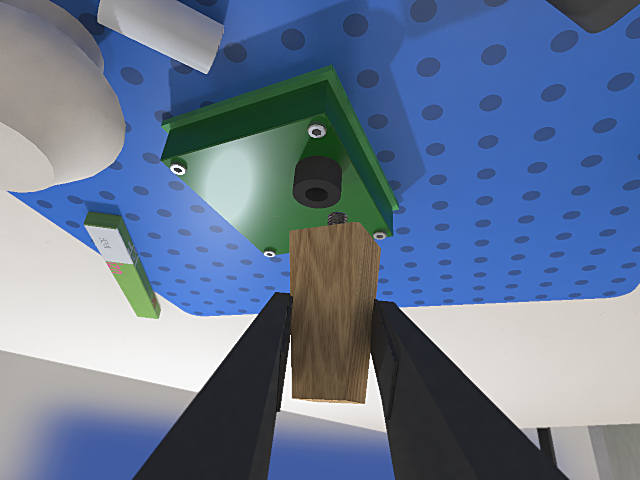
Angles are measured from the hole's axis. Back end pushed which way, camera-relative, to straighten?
Toward the camera.
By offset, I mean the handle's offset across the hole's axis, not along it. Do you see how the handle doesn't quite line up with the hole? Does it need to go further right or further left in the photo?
It needs to go further left.
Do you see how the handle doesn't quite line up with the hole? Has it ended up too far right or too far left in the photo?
It's ended up too far right.
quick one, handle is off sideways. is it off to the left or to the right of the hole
to the right
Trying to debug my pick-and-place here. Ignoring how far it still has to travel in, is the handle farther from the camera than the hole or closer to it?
Farther
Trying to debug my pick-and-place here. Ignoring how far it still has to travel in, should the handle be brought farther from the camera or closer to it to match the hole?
Closer
